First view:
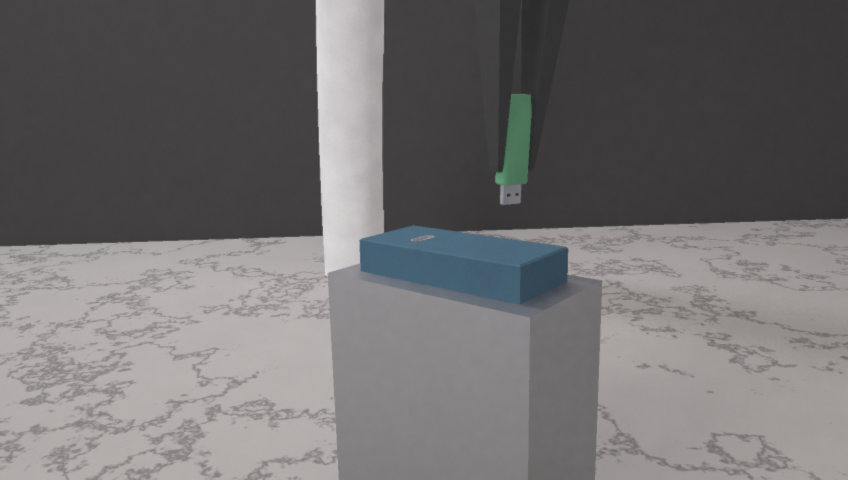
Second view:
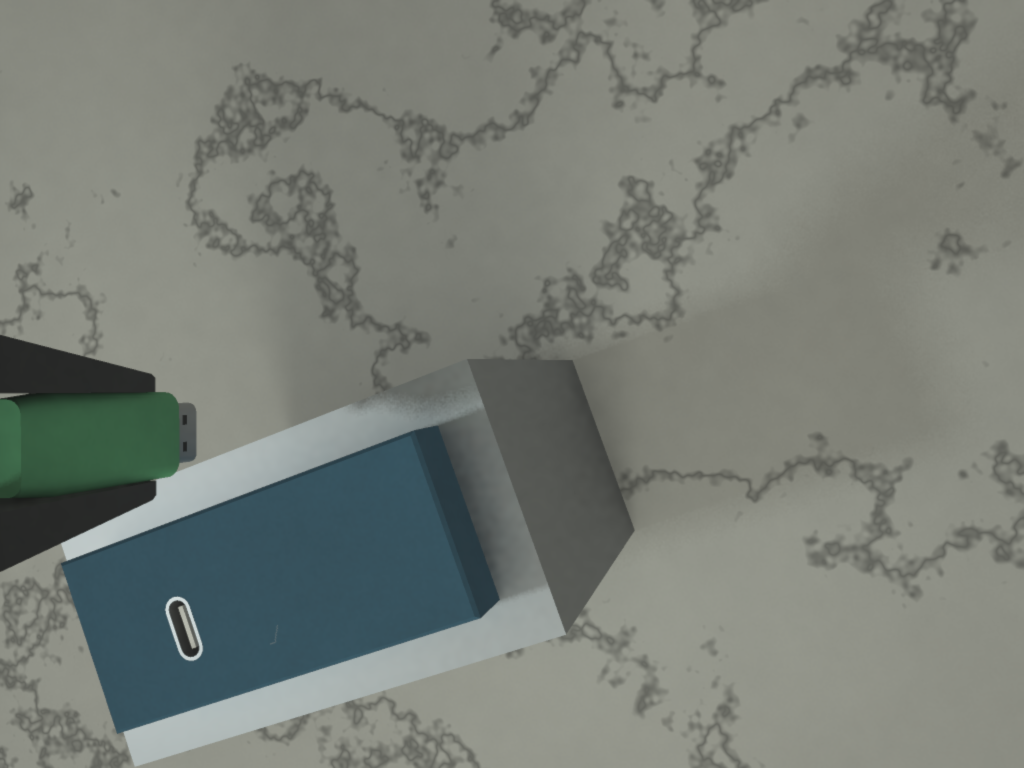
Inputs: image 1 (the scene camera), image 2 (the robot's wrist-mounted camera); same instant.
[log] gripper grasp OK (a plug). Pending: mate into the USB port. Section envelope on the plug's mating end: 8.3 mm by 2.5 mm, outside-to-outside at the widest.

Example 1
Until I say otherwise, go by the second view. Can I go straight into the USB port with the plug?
No. Tilt the plug's back end 3° away from the camera, pivoting on its tip. Roll it 20° counterclockwise, as seen from its back end. Shift the plug 27 mm down in the image and 16 mm away from the camera. Then guide it straight in.
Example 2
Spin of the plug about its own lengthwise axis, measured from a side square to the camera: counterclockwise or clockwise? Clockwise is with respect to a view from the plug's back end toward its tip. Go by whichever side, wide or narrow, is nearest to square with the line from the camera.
Clockwise
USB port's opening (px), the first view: (422, 238)
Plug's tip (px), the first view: (510, 203)
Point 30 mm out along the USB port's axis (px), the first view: (420, 148)
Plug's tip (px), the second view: (189, 432)
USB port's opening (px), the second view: (184, 628)
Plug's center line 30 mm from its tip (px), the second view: (45, 444)
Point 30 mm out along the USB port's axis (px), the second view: (43, 695)
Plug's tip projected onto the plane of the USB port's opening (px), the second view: (225, 427)
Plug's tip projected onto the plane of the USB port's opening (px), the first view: (509, 231)
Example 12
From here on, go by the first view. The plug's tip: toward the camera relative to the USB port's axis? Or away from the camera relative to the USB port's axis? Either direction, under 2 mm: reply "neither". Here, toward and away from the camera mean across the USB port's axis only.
Away
